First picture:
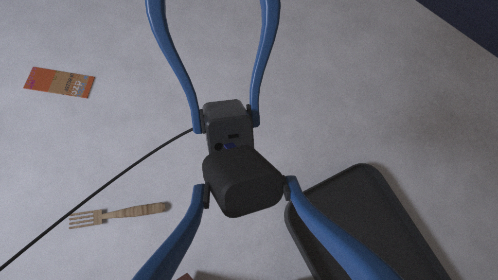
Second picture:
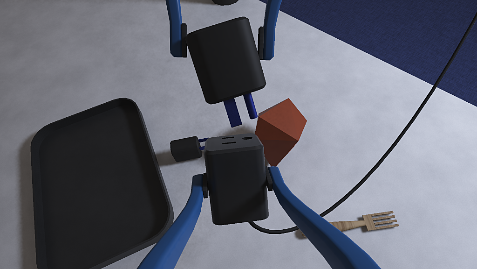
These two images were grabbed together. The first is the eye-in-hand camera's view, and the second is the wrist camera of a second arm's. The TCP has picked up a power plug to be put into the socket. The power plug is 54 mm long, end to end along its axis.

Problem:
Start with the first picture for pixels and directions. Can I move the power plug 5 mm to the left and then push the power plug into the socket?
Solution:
No. That move goes the wrong way. Tilt the power plug's tail end 11 degrees to the left, pivoting on its tip. Move the power plug 5 mm to the right. Then slide it straight in.
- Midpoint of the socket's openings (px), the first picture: [227, 145]
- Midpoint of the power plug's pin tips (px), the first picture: [221, 154]
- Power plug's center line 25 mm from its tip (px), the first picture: [234, 170]
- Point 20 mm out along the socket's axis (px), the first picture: [231, 158]
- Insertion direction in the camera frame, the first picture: [-0.20, -0.38, 0.90]
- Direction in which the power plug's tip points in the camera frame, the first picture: [-0.39, -0.34, 0.86]
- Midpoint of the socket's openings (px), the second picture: [237, 139]
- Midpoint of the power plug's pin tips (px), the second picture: [244, 121]
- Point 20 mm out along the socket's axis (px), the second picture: [234, 105]
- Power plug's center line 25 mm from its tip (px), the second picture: [231, 79]
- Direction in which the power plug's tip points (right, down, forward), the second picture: [0.29, 0.93, 0.23]
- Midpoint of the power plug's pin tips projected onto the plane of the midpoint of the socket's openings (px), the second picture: [245, 137]
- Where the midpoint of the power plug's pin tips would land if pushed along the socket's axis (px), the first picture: [220, 148]
